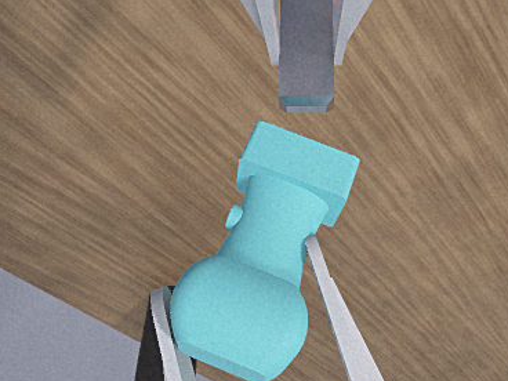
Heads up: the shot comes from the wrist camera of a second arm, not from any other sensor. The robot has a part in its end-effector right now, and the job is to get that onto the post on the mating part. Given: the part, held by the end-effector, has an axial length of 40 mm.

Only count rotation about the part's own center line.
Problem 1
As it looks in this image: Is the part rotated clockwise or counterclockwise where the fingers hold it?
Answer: clockwise
